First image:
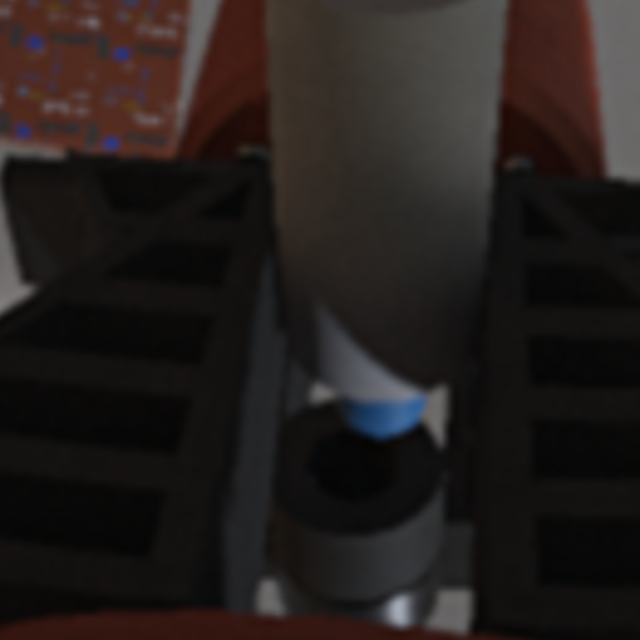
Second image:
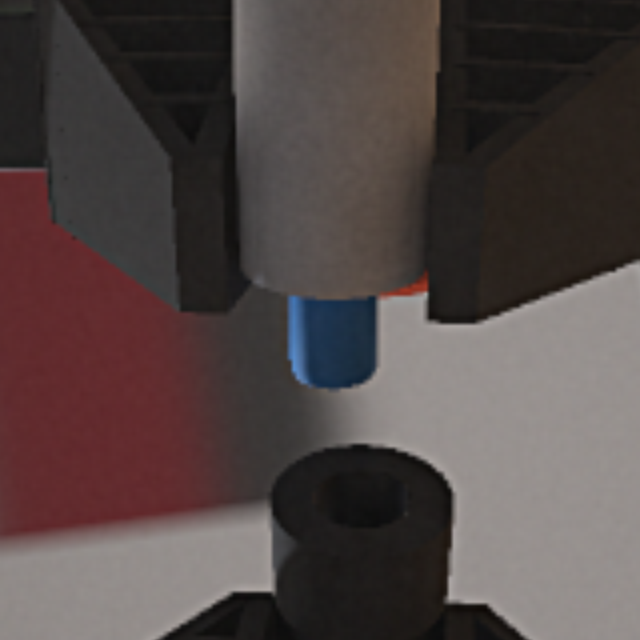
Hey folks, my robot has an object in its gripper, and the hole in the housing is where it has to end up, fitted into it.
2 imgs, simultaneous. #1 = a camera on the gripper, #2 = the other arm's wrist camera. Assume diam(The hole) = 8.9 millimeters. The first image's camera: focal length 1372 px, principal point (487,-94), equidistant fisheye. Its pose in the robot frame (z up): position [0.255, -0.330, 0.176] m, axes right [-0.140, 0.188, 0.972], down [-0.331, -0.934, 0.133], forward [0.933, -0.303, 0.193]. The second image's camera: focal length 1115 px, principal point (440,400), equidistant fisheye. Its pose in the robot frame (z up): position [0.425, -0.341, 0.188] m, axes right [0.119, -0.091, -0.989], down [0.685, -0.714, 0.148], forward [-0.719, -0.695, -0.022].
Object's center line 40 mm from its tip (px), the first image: (384,51)
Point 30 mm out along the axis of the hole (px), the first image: (346,243)
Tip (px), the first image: (381,401)
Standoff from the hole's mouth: 13 mm
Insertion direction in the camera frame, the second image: [-0.05, 0.84, 0.54]
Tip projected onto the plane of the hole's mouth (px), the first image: (382,484)

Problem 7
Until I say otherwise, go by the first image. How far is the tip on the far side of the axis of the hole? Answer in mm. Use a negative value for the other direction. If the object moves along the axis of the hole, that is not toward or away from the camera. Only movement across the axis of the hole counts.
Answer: -3

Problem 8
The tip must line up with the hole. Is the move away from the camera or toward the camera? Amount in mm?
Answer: Away, 3 mm
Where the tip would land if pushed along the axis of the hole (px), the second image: (334,481)
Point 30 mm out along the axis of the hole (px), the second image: (369,203)
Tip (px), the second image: (334,368)
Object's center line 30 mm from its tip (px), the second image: (336,38)
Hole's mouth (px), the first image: (353,463)

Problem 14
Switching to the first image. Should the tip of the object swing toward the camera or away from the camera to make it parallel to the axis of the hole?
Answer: Toward

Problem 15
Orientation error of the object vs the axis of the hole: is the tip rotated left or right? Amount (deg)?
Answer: 0 deg
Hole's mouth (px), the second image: (362,498)
